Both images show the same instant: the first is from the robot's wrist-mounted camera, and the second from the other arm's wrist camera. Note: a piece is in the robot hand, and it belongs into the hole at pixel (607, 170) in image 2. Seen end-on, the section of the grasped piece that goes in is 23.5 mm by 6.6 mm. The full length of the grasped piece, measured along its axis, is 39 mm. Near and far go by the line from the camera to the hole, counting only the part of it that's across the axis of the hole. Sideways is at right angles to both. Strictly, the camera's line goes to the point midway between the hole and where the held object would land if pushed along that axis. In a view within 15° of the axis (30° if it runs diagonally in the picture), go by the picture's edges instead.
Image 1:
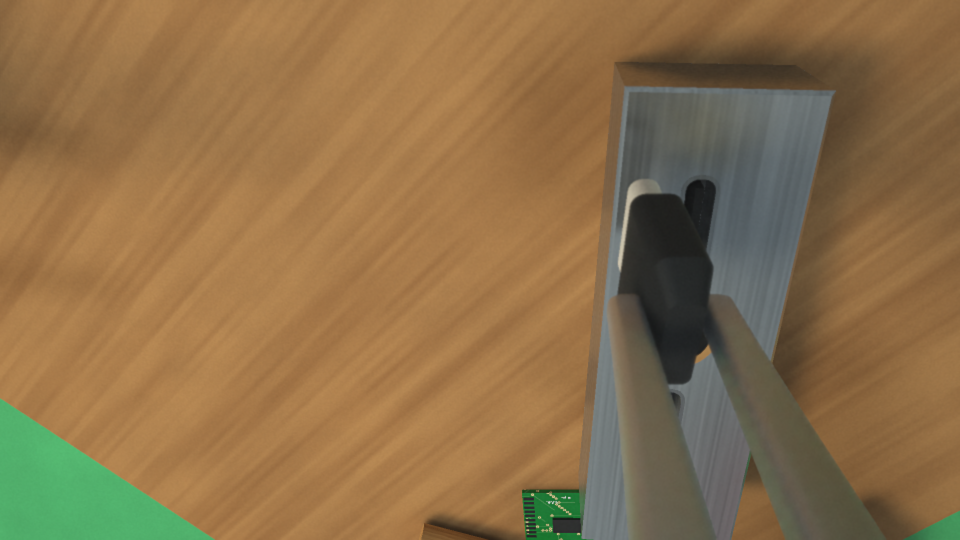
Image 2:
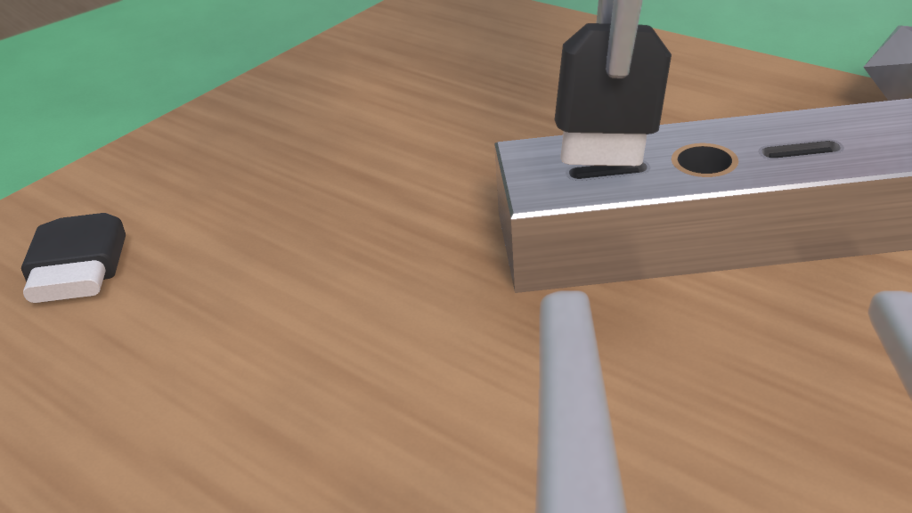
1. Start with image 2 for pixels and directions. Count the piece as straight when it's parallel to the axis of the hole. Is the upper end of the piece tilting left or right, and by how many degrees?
Right, 7 degrees
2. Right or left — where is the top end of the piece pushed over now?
It is pushed over to the right.
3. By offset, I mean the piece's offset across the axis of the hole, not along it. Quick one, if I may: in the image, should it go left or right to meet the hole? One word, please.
right
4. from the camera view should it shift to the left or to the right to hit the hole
to the right
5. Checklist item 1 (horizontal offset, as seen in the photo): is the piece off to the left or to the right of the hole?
Left
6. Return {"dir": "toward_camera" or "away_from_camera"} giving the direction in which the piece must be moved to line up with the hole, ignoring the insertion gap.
{"dir": "away_from_camera"}
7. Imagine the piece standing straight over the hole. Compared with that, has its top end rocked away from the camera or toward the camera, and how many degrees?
Away from the camera, 7 degrees.
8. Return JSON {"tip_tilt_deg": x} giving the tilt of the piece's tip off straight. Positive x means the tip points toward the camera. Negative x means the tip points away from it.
{"tip_tilt_deg": 7}
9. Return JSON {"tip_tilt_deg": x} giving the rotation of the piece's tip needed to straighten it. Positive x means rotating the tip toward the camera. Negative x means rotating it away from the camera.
{"tip_tilt_deg": -7}
